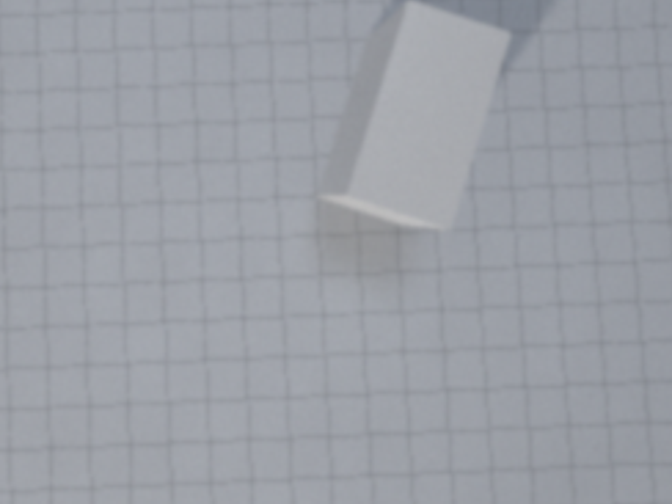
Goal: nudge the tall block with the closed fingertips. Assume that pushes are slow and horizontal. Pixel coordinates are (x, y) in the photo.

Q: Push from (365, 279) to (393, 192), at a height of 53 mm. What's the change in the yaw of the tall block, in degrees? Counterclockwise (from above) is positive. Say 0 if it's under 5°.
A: 0

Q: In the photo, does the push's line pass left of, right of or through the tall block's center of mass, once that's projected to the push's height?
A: Through it

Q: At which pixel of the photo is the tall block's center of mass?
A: (403, 122)

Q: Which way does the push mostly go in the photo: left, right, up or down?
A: up
